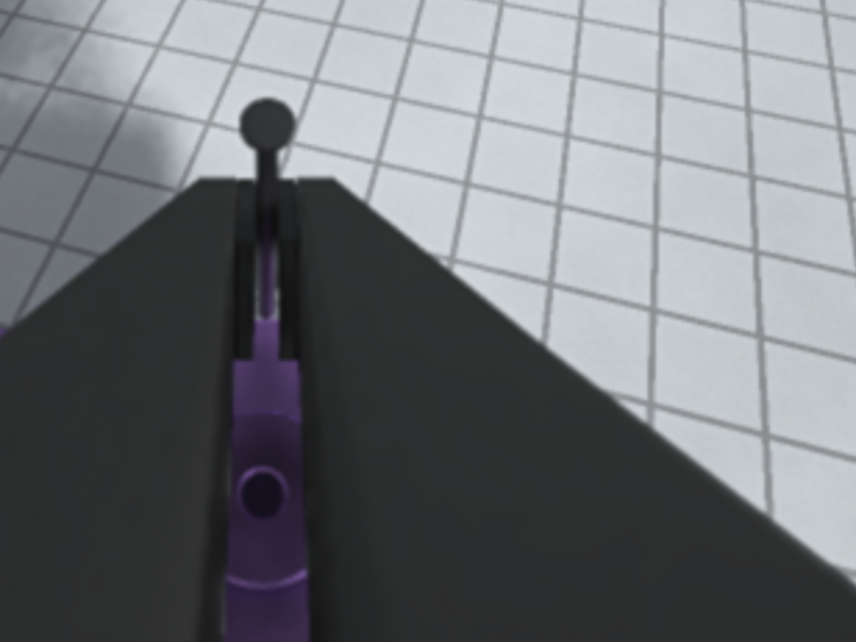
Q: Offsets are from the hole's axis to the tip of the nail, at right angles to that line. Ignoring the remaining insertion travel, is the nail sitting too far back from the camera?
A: Yes.
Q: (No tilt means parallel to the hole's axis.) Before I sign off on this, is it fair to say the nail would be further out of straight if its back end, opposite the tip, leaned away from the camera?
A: No
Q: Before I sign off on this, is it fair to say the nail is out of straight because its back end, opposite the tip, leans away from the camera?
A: No
